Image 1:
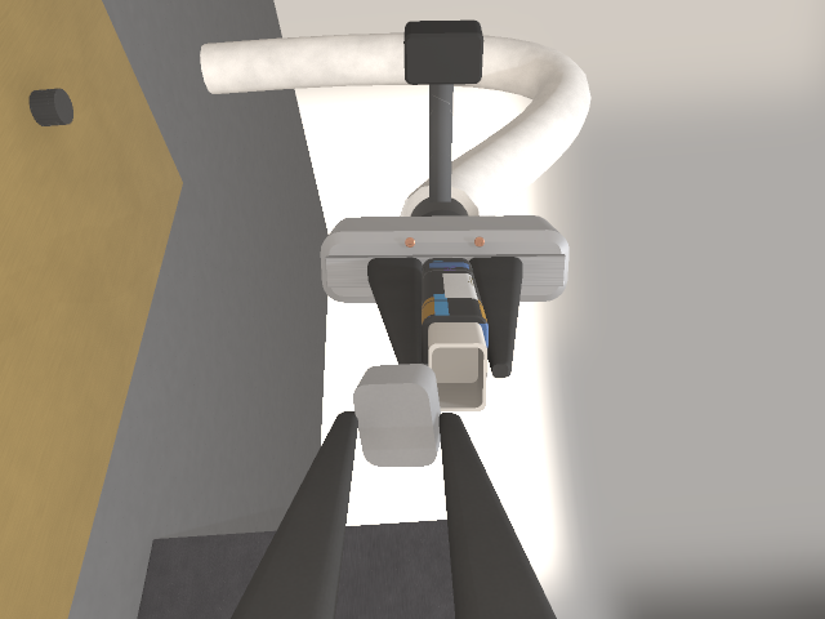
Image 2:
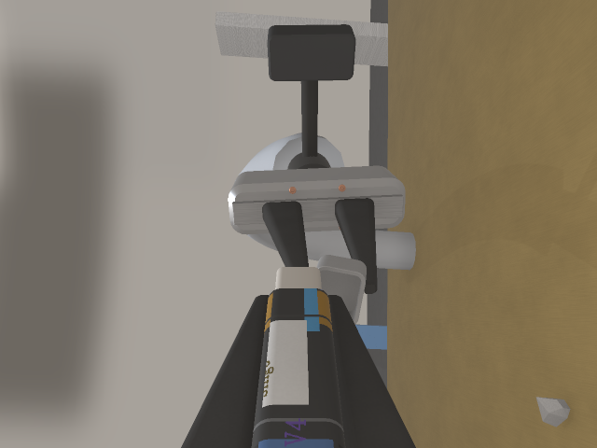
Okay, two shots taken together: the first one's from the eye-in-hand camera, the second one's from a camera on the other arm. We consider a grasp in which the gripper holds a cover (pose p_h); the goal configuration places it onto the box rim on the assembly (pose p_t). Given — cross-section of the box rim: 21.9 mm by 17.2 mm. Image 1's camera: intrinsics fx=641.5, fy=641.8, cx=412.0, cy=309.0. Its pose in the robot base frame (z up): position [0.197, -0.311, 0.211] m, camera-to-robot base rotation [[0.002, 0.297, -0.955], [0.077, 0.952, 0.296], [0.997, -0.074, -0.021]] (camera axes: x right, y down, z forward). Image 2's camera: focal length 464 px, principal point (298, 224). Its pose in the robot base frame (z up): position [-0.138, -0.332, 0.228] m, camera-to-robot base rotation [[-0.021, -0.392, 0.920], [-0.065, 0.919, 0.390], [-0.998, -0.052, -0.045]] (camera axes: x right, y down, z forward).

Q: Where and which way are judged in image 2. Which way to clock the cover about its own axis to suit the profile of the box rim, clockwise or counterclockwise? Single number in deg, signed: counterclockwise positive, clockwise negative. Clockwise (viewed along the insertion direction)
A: -7

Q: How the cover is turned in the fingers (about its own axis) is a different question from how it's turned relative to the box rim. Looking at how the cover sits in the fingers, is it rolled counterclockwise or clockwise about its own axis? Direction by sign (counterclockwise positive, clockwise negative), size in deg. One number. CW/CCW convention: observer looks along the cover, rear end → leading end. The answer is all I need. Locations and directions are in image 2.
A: 9

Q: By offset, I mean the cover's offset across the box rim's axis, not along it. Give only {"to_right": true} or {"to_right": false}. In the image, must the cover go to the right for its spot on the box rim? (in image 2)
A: {"to_right": false}

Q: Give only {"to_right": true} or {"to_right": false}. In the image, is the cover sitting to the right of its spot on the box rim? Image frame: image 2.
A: {"to_right": true}

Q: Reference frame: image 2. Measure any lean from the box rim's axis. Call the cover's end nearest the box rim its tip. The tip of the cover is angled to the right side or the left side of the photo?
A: It is angled to the left side.

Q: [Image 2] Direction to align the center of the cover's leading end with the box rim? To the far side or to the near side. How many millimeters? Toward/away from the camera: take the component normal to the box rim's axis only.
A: near side, 7.2 mm
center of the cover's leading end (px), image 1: (403, 404)
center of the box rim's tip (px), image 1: (457, 378)
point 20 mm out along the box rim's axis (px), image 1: (461, 408)
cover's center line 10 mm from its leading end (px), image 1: (396, 422)
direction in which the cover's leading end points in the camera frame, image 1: [0.19, -0.36, 0.91]
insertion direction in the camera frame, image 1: [0.02, -0.30, 0.95]
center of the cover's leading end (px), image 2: (336, 297)
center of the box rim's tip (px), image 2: (298, 291)
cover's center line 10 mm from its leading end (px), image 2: (338, 286)
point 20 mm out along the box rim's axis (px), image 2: (298, 267)
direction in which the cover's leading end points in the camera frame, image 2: [-0.17, 0.32, -0.93]
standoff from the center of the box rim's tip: 5.1 mm
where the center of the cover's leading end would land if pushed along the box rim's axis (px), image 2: (337, 303)
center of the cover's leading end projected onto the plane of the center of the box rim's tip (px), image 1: (404, 396)

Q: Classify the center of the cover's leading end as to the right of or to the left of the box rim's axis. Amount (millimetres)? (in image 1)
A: left, 15.9 mm
